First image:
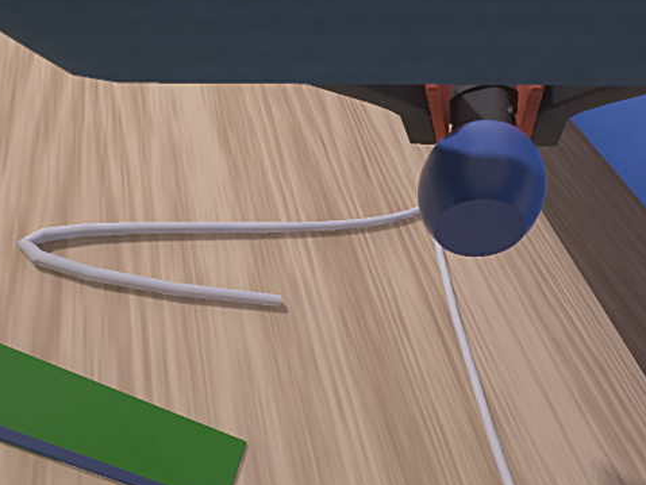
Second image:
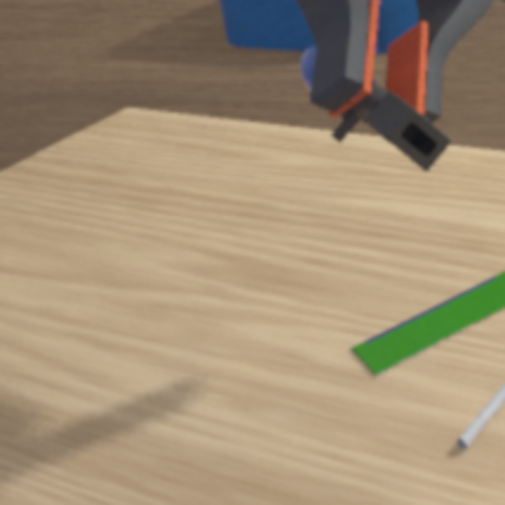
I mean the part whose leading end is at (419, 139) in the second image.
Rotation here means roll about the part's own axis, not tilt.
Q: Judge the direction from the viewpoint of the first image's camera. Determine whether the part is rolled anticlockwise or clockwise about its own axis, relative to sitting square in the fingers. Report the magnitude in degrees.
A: Anticlockwise, 16 deg

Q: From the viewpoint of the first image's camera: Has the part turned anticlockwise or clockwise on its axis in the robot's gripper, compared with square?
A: Anticlockwise
